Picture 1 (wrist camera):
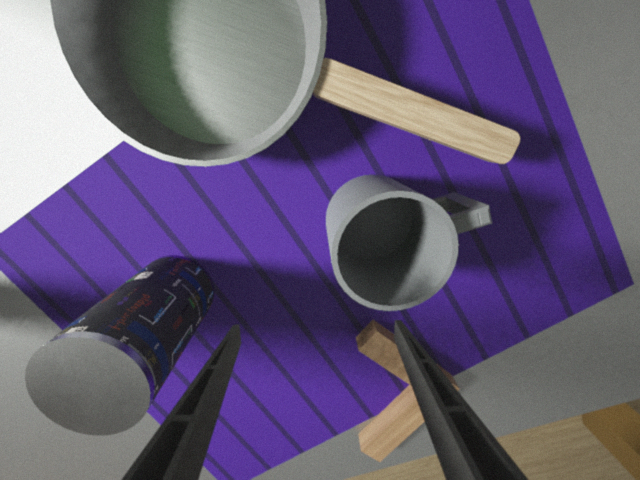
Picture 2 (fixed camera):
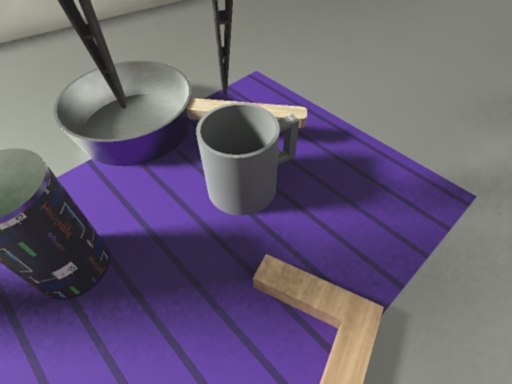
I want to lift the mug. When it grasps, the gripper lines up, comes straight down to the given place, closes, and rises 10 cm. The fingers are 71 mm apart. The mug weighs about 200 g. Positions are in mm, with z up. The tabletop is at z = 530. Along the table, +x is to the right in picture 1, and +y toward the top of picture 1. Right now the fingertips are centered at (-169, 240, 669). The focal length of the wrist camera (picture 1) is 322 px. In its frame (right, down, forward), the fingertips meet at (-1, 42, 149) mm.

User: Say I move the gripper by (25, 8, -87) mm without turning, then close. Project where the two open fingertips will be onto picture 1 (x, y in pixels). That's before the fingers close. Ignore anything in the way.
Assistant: (301, 253) and (401, 250)

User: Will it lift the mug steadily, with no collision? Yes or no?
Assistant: Yes

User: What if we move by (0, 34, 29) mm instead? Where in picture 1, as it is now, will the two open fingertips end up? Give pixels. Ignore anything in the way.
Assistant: (214, 296) and (422, 291)

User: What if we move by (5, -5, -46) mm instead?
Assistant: (265, 297) and (383, 293)

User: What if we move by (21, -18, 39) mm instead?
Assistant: (280, 437) and (474, 431)
